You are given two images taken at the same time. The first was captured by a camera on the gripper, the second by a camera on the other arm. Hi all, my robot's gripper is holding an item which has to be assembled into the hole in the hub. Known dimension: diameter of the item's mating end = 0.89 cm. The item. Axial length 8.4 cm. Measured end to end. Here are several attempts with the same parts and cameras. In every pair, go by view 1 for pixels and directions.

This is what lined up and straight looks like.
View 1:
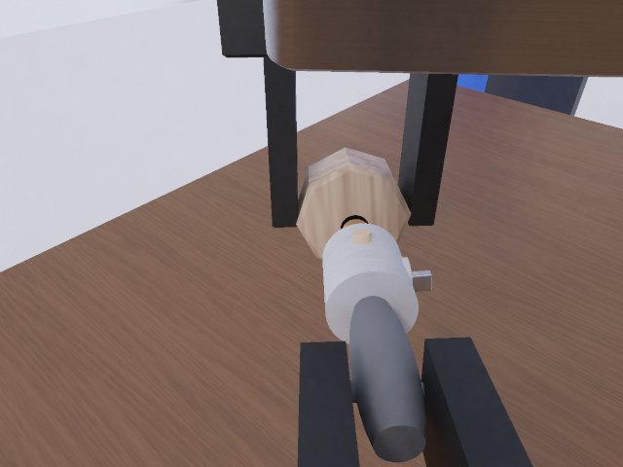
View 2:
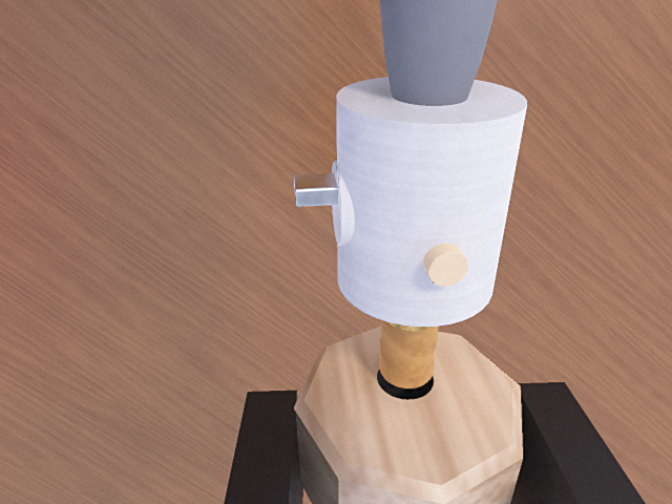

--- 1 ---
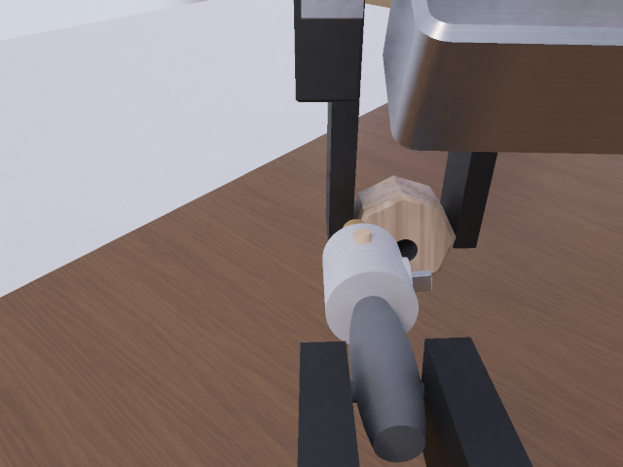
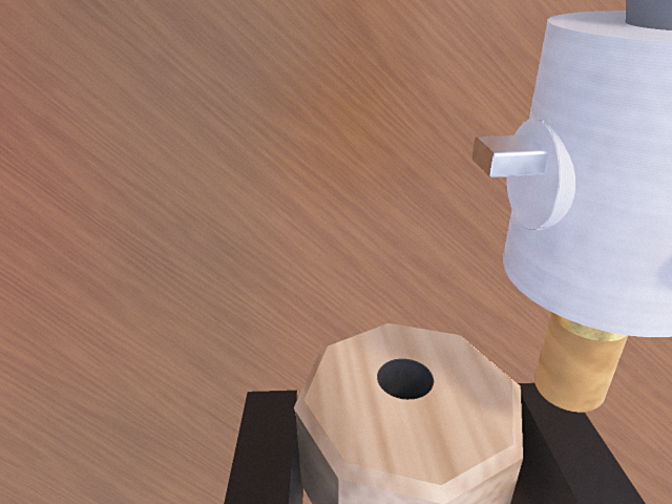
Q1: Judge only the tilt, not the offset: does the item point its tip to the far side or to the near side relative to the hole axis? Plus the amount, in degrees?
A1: 0°
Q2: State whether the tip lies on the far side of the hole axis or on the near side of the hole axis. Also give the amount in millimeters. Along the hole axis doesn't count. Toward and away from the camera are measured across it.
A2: near side, 19.3 mm
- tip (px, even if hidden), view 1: (355, 230)
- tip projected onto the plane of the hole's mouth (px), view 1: (352, 216)

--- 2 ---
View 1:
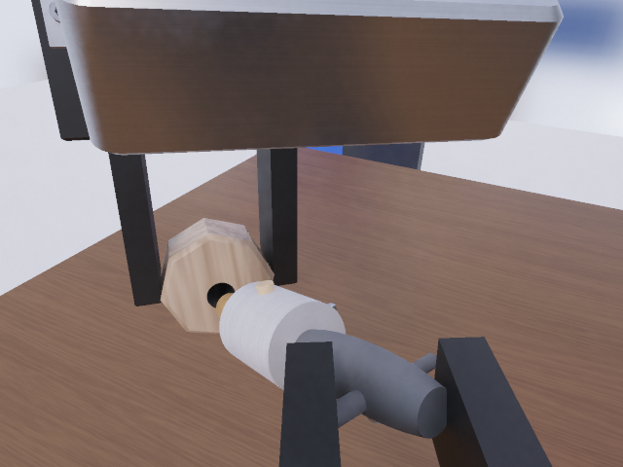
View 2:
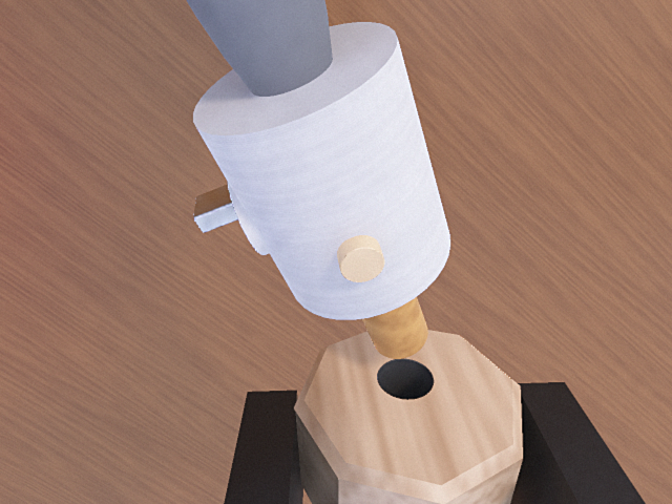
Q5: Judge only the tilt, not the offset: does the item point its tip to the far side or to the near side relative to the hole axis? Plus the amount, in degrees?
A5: far side, 7°
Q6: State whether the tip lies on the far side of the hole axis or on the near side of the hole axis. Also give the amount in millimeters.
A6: near side, 0.2 mm
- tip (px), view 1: (228, 306)
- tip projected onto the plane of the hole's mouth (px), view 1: (225, 294)

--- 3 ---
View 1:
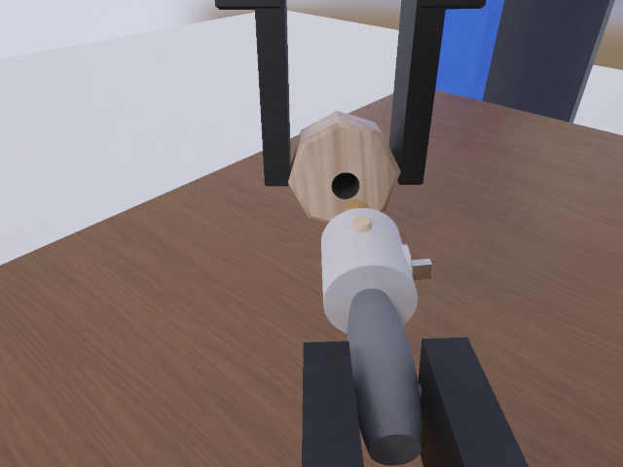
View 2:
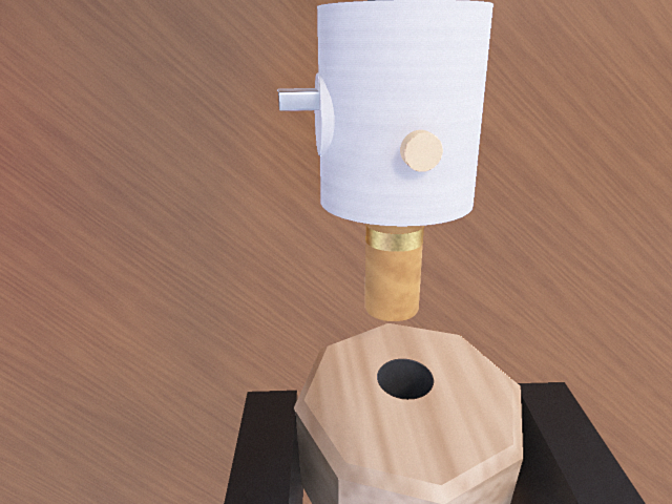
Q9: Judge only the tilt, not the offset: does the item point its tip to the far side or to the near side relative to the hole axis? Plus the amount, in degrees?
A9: near side, 8°
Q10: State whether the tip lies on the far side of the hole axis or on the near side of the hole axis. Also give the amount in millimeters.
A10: far side, 5.0 mm
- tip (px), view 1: (355, 210)
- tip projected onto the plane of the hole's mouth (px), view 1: (352, 198)
